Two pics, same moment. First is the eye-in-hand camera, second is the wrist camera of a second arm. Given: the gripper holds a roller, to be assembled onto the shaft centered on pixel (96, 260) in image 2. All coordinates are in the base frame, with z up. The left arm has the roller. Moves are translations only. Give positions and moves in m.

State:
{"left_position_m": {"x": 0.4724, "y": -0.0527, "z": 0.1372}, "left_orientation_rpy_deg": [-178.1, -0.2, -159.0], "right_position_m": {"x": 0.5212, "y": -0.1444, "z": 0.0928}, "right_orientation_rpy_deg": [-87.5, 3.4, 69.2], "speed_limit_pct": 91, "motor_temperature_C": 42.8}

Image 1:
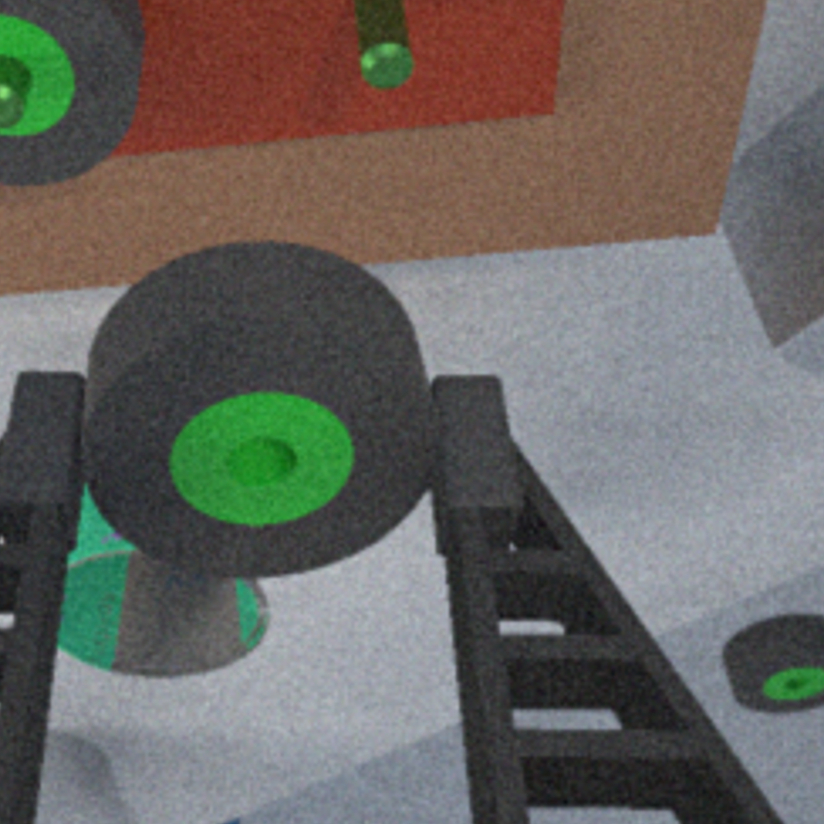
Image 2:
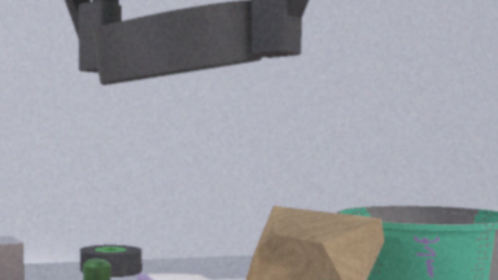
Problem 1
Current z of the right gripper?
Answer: 0.0928
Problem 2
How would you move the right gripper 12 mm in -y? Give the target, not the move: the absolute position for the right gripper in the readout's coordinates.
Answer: {"x": 0.5212, "y": -0.1564, "z": 0.0928}
